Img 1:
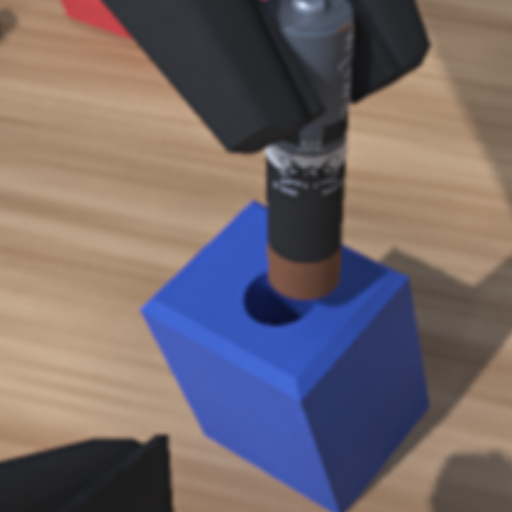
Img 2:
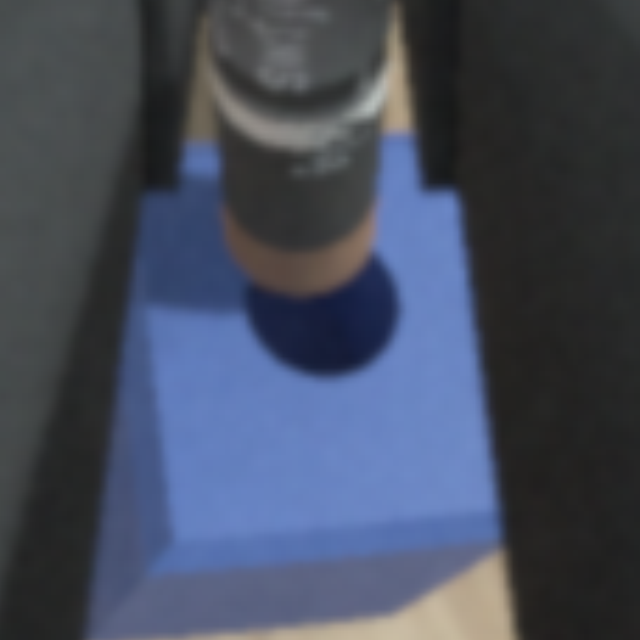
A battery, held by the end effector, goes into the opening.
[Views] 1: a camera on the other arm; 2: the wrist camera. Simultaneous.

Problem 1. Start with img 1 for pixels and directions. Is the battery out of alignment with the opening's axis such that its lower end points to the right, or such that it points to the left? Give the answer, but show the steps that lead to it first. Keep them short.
Lower end at [304, 276]
30 mm back along its center line: [307, 107]
If it were straight, that would be at [259, 122]
The difference has a component of 50.0 px to the right
At about 8.08 px/mm, that's 50.0 / 8.08 = 6.2 mm
Its upper end leans asin(6.2 / 30) = 12° that way, so its lower end points to the left
=> left
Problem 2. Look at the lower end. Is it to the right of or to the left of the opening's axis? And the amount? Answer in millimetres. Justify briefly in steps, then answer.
Lower end at [304, 276], opening at [280, 296]
Gap along the axis ≈ 5.2 mm
Pushed straight in, it lands at [310, 297]
Its miss has a component of 28.3 px to the right
Scale that way ≈ 6.68 px/mm
Offset = 28.3 / 6.68 = 4.2 mm
=> right, 4.2 mm
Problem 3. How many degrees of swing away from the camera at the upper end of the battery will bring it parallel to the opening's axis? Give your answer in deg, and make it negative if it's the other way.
-3
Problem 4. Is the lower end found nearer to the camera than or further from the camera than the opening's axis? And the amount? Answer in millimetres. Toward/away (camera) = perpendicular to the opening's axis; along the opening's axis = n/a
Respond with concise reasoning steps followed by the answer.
Img 1: lower end at [304, 276], opening at [280, 296]
Img 2: lower end at [299, 226], opening at [322, 302]
Let g be the gap along the axis, d the offset away from img 1's camera, and s the offset to the right in img 1
s ≈ 4.2 mm
In img 1 it looks 1.8 mm out along the axis: 0.64 g + 0.76 d - 0.02 s = 1.8
In img 2 it looks 3.4 mm out along the axis: 0.37 g - 0.93 d - 0.06 s = 3.4
Solving: g = 5.2 mm, d = -1.9 mm
=> nearer, 1.9 mm
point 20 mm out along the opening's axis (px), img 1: [250, 205]
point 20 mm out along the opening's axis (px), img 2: [390, 206]
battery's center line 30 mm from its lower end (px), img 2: [299, 13]
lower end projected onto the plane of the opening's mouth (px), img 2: [285, 250]
